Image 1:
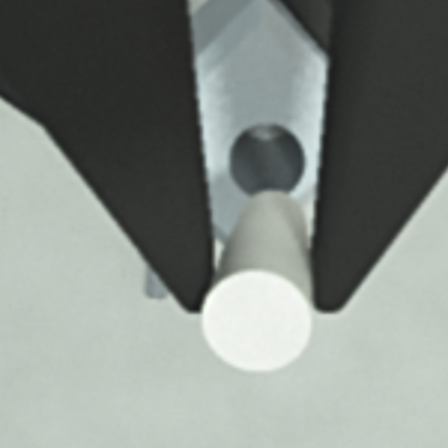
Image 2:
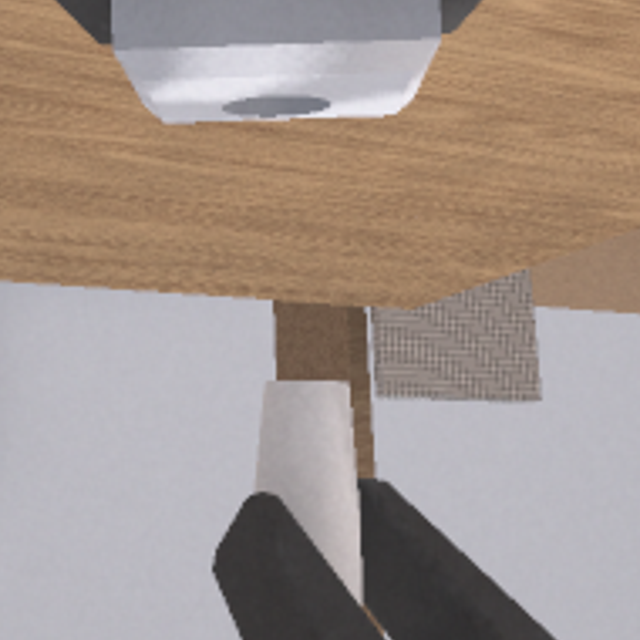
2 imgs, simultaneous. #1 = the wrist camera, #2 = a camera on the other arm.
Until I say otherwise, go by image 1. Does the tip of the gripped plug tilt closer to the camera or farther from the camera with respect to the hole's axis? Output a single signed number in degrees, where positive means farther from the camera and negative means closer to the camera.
1
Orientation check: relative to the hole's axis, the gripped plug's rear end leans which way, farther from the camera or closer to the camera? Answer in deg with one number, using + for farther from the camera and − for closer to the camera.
-1
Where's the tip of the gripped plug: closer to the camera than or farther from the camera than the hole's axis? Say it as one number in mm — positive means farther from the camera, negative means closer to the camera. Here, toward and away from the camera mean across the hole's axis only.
-2.3
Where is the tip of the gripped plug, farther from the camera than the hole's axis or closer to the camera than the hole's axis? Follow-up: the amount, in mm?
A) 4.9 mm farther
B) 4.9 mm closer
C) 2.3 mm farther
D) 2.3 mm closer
D
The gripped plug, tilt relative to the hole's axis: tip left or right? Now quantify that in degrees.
4 degrees right
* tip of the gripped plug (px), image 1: (273, 223)
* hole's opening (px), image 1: (267, 162)
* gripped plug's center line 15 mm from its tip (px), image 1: (265, 271)
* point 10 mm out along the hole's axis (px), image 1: (267, 186)
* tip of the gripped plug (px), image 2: (306, 382)
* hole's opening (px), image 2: (276, 106)
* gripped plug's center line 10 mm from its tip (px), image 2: (306, 479)
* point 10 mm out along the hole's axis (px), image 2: (280, 200)
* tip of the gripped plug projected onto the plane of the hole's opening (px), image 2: (296, 103)
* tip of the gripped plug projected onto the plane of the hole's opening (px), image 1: (270, 147)
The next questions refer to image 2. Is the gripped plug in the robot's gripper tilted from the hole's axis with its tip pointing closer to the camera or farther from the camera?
farther
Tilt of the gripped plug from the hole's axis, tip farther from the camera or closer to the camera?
farther
